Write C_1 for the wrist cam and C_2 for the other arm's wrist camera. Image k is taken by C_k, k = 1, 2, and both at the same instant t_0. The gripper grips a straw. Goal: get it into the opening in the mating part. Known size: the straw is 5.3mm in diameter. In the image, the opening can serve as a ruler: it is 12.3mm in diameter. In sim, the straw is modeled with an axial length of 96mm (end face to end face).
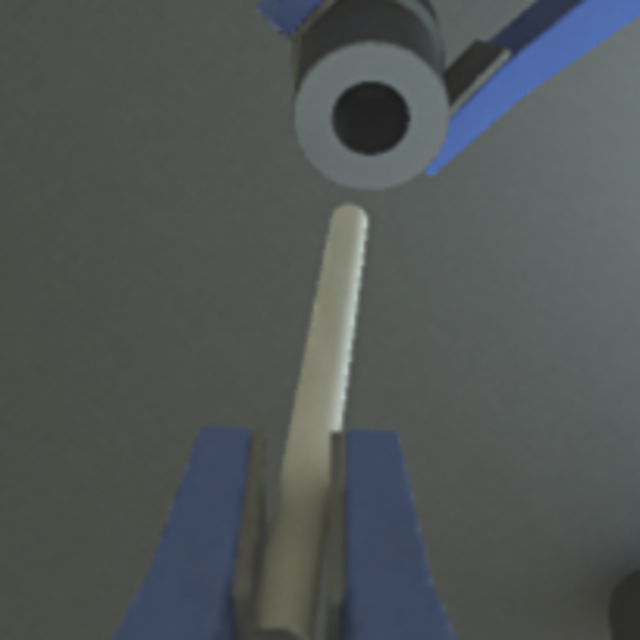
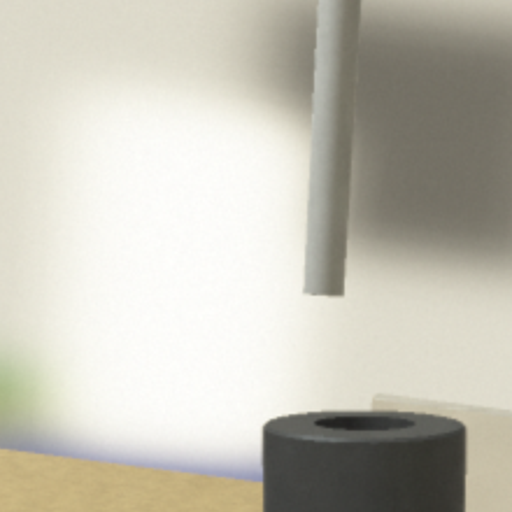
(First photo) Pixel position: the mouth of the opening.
(370, 118)
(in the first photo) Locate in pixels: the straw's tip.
(349, 221)
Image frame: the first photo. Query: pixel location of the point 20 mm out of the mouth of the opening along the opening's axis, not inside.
(373, 162)
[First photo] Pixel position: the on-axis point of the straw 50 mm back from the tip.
(323, 381)
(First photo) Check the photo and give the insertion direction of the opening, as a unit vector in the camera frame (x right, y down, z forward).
[0.03, -0.40, 0.92]
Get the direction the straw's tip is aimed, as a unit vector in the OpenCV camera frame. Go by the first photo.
[0.09, -0.38, 0.92]
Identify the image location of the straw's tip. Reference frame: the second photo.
(323, 295)
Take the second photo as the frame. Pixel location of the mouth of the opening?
(364, 422)
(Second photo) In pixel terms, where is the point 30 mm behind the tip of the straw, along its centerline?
(337, 51)
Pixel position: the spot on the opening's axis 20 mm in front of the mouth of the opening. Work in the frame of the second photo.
(366, 253)
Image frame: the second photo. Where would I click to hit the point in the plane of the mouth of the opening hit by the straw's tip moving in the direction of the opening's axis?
(323, 411)
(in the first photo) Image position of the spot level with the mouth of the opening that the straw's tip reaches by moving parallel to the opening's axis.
(349, 185)
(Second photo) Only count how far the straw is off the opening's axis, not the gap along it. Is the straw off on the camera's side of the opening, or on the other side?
the other side
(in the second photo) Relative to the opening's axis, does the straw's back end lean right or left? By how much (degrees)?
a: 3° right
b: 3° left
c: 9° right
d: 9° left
a
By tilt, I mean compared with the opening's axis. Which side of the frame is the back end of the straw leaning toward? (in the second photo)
Right
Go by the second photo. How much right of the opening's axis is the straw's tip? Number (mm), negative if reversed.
-5.2
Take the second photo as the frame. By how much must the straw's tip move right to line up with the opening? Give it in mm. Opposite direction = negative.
+5.2
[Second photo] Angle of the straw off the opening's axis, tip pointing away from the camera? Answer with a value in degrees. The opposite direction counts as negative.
-2
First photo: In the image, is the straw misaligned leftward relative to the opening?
Yes
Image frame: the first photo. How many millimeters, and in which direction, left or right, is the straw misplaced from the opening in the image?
3.6 mm, left
